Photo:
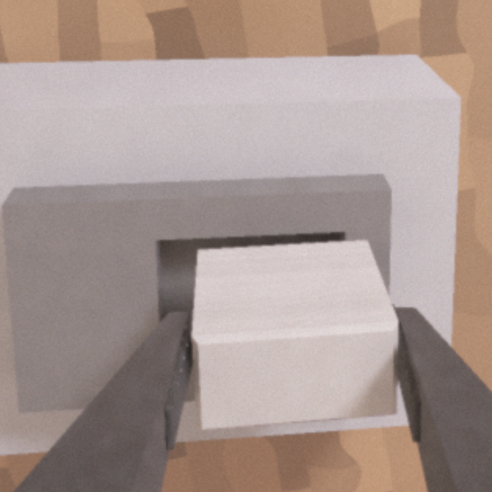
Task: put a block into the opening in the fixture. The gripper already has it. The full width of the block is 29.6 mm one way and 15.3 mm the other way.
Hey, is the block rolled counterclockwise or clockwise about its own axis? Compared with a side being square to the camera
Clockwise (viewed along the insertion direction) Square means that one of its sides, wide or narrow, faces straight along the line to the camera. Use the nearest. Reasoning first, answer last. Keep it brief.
Across its leading end, its midline runs from [205, 287] to [361, 277]
Square to the camera, that would run from [205, 295] to [361, 270]
So it's rolled about 6° clockwise
Answer: clockwise
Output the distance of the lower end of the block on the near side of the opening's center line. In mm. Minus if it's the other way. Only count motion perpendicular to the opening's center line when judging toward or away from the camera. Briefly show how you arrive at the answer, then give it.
Leading end at [284, 282], opening at [252, 285]
Gap along the axis ≈ 2.1 mm
Pushed straight in, it lands at [283, 277]
Its miss has a component of 4.2 px to the near side
Scale that way ≈ 5.1 px/mm
Offset = 4.2 / 5.1 = 0.8 mm
Answer: 0.8
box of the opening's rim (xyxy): [155, 231, 345, 339]
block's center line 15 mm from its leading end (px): [290, 326]
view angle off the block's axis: 27 degrees
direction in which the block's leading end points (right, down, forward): [-0.12, -0.21, 0.97]
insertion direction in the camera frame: [-0.12, -0.21, 0.97]
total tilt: 0 degrees
